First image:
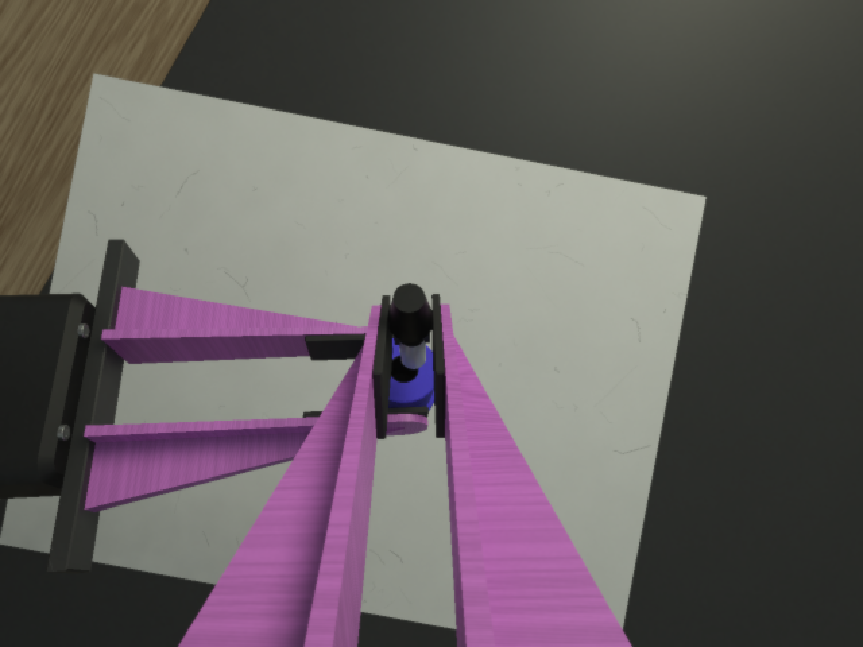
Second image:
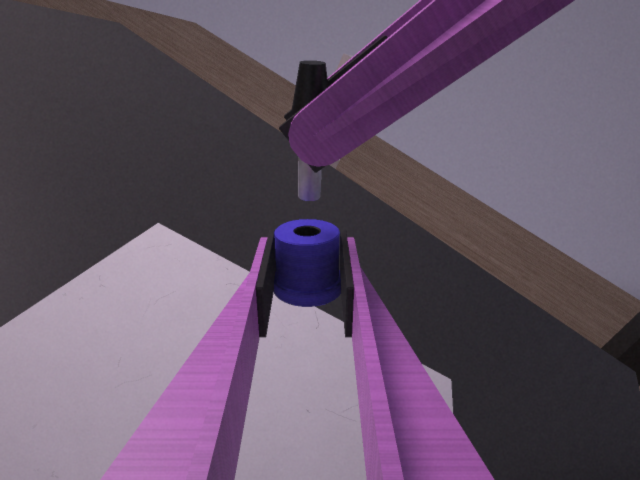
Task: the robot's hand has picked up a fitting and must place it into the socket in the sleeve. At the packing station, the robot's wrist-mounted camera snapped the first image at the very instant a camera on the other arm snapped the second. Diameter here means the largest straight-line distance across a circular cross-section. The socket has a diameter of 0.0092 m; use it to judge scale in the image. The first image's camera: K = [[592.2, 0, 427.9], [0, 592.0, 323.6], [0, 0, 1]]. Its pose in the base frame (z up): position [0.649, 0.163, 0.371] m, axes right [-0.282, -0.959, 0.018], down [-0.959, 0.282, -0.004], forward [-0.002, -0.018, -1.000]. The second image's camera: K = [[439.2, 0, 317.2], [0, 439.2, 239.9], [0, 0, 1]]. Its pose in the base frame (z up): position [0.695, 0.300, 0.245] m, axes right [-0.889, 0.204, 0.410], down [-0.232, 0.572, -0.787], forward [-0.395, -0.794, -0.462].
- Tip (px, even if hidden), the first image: (413, 357)
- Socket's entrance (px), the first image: (403, 368)
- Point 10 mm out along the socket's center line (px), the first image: (405, 357)
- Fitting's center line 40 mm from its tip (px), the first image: (409, 305)
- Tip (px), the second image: (309, 196)
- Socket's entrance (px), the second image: (307, 230)
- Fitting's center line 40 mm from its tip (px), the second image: (312, 77)
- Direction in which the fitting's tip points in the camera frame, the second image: [-0.03, 0.86, 0.50]
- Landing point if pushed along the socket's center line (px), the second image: (309, 228)
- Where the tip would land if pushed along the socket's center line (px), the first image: (410, 370)
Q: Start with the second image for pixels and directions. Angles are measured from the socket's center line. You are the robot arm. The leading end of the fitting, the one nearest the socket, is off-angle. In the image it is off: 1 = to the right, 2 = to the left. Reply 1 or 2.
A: 2
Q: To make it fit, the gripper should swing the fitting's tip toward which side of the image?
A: Right
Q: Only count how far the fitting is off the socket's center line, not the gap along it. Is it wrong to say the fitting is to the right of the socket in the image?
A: No
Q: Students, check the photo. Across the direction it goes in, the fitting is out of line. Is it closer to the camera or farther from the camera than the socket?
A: Farther
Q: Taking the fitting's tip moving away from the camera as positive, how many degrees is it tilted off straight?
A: 6°
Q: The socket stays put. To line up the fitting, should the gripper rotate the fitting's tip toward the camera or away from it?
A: Rotate the tip 6° toward the camera.
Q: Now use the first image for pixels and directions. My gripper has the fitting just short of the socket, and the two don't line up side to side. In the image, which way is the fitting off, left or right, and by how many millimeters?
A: Right, 2.4 mm
